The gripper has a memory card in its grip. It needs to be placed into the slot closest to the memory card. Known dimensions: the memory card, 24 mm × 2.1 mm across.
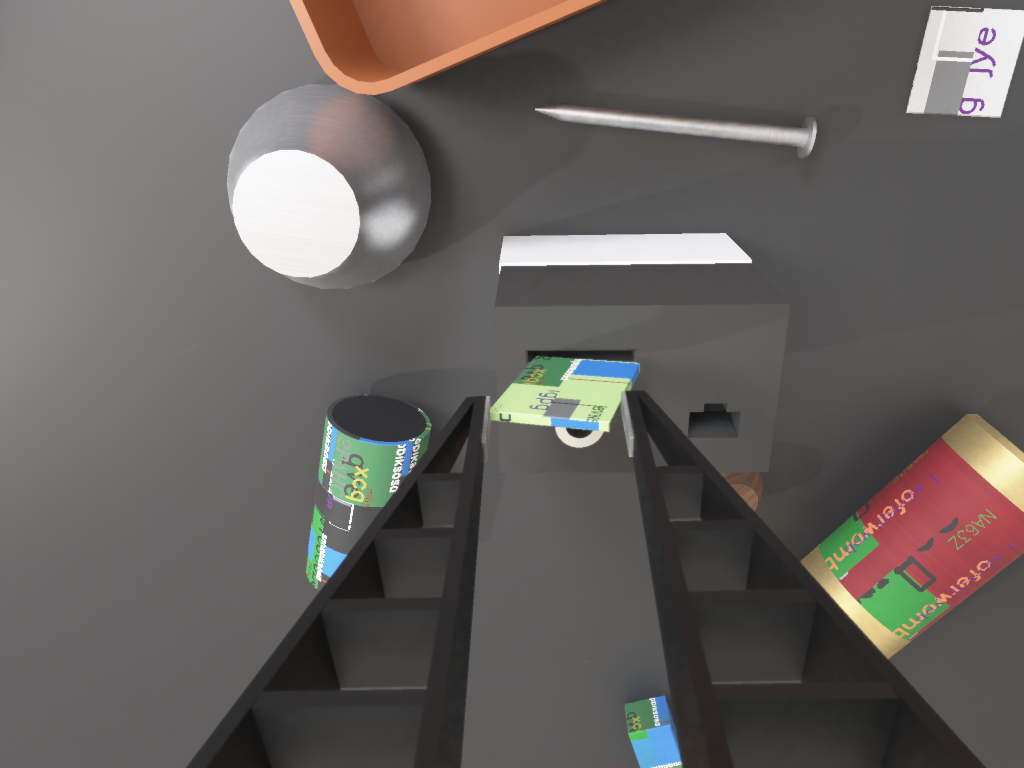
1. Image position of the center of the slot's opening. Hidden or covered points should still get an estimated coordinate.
(581, 356)

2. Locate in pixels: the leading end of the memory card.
(587, 363)

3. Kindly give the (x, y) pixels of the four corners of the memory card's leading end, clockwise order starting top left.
(536, 355), (640, 362), (639, 371), (536, 364)

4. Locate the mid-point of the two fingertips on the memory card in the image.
(555, 402)

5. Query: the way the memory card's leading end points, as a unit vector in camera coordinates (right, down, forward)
[0.32, -0.37, 0.87]

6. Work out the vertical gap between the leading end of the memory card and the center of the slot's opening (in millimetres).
4 mm

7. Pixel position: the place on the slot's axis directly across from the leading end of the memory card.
(581, 362)

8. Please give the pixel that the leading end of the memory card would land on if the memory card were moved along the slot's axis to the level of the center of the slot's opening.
(586, 357)

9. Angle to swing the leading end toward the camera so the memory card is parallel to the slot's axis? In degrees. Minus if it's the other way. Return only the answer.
4

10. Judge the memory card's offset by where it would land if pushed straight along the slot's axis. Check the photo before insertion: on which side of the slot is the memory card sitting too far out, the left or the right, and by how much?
The right, 1 mm

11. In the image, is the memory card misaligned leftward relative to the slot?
No

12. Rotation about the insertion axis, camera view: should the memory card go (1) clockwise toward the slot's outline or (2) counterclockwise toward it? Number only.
1

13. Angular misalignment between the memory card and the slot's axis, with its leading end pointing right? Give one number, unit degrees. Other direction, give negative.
17

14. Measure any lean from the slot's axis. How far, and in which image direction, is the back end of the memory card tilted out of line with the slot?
17° to the left
